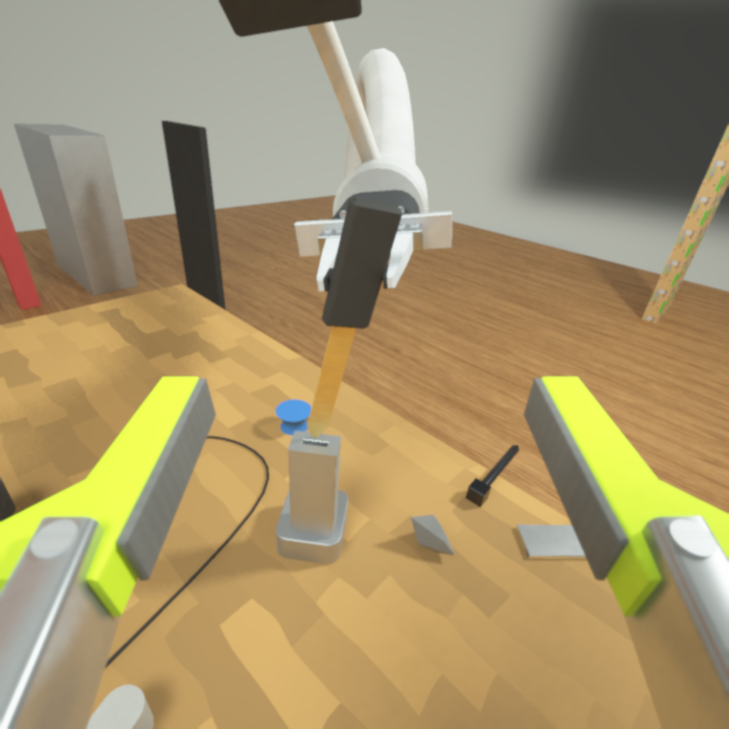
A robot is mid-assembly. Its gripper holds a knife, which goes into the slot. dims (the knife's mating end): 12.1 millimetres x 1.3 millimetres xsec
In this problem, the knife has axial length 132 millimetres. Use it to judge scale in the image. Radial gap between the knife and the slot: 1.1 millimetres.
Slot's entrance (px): [315, 442]
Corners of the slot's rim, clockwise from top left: [303, 439], [328, 442], [327, 446], [301, 443]
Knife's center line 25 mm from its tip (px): [324, 402]
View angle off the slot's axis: 48 degrees
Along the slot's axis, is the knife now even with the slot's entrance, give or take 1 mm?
Yes
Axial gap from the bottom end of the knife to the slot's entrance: 0.8 mm
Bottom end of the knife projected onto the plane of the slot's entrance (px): [315, 437]
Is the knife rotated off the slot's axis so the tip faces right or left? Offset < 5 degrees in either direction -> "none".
Left
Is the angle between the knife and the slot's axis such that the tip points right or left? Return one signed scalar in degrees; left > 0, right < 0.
11
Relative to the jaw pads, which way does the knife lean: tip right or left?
Left
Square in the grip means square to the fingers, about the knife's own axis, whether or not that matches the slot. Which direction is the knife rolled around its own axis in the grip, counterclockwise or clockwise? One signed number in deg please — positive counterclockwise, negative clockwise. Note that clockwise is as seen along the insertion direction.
25
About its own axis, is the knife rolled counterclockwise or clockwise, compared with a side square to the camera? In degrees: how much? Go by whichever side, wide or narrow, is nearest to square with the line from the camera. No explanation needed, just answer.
23 degrees counterclockwise
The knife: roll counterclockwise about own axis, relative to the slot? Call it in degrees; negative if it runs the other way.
25
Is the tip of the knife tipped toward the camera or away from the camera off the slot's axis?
Away
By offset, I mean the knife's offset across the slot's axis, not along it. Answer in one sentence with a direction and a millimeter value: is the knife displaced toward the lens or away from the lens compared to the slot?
It is displaced 4.5 mm away from the lens.
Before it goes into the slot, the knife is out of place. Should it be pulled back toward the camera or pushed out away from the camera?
Pulled back
